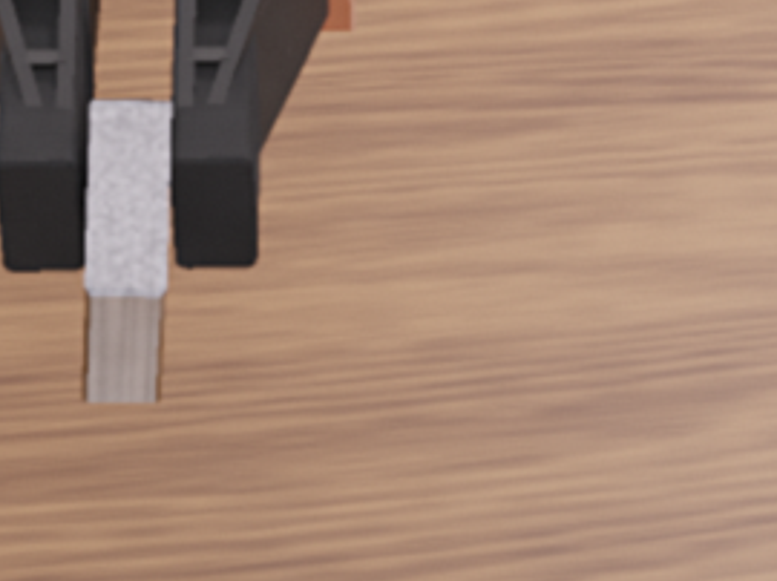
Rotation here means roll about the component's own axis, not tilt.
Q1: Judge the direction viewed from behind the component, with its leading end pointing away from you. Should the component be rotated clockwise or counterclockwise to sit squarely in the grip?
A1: clockwise
